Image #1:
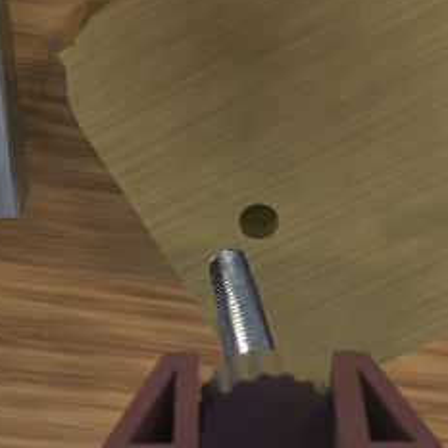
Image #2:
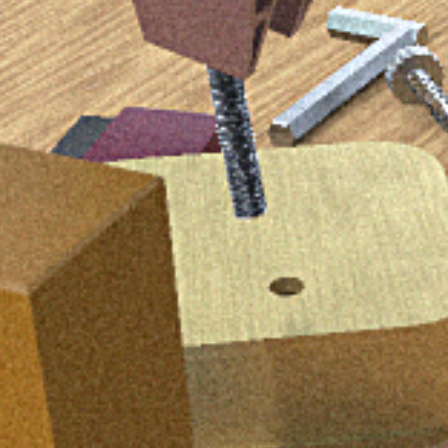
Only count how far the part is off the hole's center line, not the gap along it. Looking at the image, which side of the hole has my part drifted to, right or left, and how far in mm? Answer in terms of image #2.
Left, 5.4 mm

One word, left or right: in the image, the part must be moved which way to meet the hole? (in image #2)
right

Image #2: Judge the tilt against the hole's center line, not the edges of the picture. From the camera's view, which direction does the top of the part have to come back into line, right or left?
Right

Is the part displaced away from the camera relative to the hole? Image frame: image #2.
No

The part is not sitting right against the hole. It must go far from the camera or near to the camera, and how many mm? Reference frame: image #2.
Far from the camera, by 2.9 mm.

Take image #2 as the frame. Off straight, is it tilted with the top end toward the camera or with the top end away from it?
Top away
